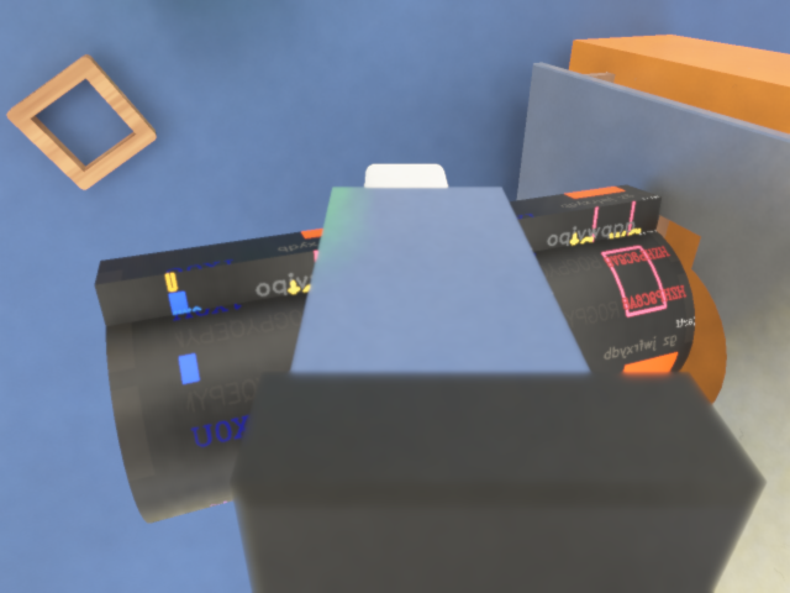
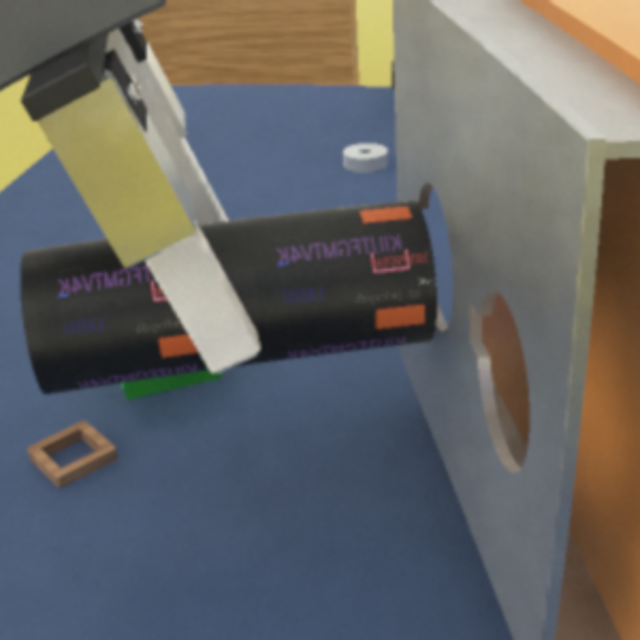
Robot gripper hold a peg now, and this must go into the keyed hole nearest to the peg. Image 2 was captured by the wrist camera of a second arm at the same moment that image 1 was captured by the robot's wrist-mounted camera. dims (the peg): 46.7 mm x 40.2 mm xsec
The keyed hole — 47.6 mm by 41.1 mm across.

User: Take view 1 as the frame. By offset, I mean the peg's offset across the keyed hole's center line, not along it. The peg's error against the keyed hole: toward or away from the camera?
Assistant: Away

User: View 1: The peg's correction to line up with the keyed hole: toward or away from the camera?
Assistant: Toward

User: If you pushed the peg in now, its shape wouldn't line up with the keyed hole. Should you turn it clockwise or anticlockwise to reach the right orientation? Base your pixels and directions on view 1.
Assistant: Turn it clockwise.

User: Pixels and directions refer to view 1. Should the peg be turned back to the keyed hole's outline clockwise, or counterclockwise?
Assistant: clockwise

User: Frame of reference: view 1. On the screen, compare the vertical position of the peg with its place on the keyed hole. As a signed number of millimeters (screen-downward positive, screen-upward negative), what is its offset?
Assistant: -8 mm

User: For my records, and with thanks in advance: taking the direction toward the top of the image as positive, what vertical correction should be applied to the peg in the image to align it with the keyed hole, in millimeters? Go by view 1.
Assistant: -8 mm
